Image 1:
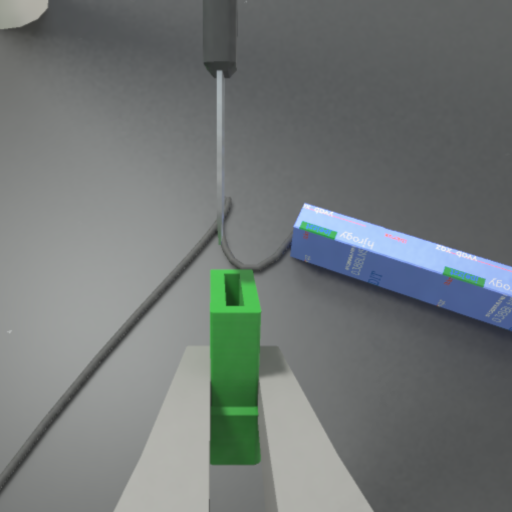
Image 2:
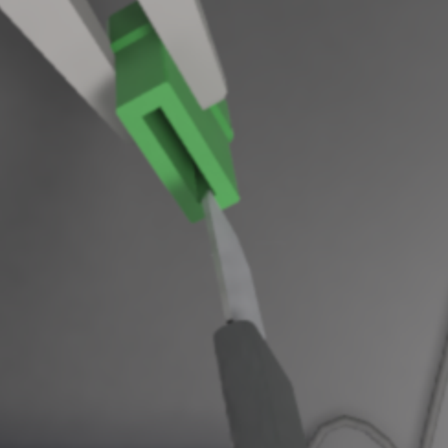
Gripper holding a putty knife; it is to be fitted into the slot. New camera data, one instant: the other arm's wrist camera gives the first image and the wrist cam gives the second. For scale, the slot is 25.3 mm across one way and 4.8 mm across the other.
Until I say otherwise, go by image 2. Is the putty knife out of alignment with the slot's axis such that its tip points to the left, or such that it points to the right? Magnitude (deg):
left, 2°
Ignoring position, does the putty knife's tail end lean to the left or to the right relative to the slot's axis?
right
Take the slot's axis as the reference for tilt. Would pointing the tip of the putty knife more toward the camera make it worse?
Yes
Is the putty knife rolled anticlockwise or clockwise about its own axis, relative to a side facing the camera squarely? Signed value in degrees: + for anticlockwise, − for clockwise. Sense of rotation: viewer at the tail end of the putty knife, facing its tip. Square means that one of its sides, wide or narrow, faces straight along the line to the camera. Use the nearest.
15
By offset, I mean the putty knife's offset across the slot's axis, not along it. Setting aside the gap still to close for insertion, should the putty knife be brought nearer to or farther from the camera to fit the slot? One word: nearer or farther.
nearer
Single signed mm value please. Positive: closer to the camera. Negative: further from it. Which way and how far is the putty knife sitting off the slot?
-8.9
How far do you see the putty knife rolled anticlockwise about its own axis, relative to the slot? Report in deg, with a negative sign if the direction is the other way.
-3
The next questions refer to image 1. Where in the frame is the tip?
(220, 240)
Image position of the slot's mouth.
(233, 288)
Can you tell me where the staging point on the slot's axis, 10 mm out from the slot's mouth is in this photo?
(233, 254)
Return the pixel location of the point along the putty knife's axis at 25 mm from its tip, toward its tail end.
(220, 151)
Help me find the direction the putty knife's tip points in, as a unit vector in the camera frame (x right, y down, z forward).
[0.00, 0.95, 0.30]
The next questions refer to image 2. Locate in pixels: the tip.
(221, 213)
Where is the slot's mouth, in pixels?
(180, 157)
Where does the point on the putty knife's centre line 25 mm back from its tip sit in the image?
(237, 288)
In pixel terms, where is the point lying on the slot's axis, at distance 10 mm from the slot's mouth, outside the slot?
(183, 180)
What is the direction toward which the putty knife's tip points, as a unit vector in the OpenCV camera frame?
[-0.15, -0.74, 0.66]
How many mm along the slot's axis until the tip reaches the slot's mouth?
11.0 mm
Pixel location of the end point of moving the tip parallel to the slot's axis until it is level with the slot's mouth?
(217, 187)
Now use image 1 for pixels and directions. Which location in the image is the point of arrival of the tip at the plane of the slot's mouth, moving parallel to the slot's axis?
(220, 275)
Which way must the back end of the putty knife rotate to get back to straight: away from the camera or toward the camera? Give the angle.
Toward the camera, 4°
